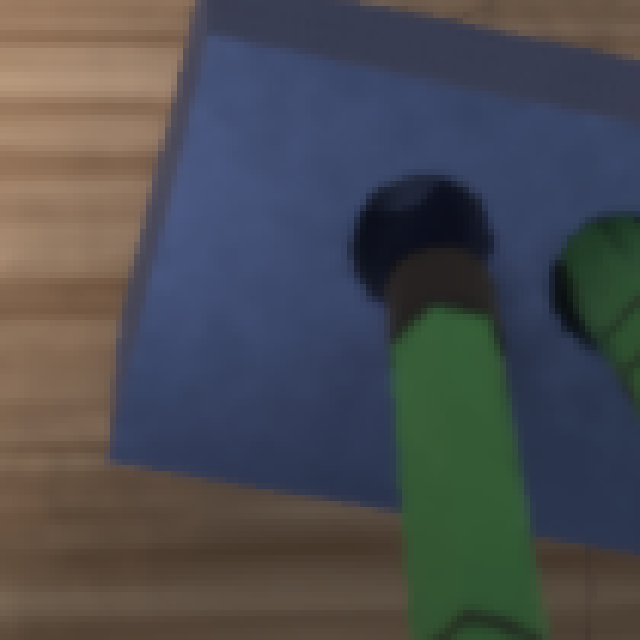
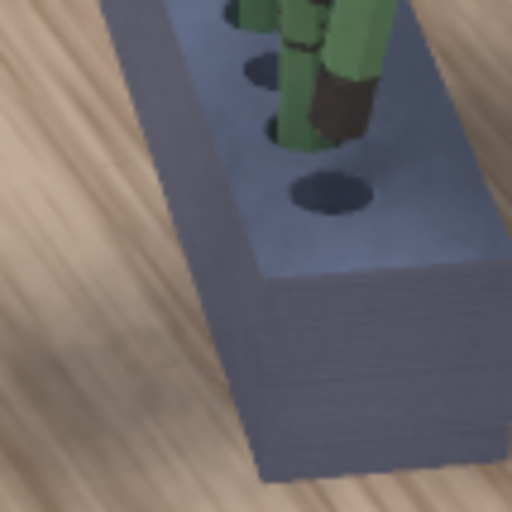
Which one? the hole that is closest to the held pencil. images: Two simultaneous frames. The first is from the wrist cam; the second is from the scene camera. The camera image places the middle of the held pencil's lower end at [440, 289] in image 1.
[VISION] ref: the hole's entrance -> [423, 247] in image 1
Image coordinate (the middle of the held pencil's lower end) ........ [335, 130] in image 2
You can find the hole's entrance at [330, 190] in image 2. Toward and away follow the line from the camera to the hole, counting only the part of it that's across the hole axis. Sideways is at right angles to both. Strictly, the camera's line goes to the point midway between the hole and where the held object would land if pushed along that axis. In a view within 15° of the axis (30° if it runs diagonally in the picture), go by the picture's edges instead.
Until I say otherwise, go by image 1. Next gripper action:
Swing the held pencil's back end 7° right and 8° closer to the camera, pivoting on its leading end. Then guide it straight in.

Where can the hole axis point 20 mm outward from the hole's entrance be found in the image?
[461, 345]

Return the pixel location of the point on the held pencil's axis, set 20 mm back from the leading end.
[460, 463]

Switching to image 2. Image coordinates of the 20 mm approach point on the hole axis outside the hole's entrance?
[333, 35]

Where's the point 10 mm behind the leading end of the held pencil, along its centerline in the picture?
[353, 53]

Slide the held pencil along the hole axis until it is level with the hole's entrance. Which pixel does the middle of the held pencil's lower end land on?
[334, 188]

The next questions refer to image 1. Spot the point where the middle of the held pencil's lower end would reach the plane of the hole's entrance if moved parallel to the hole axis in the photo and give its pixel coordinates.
[426, 255]
